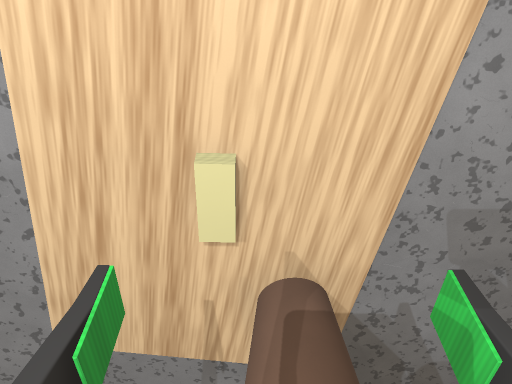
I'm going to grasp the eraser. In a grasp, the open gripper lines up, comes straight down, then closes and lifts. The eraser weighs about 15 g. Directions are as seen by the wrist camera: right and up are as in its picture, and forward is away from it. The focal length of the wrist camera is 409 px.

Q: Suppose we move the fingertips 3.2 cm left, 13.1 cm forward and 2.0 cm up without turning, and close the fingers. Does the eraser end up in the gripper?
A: Yes.
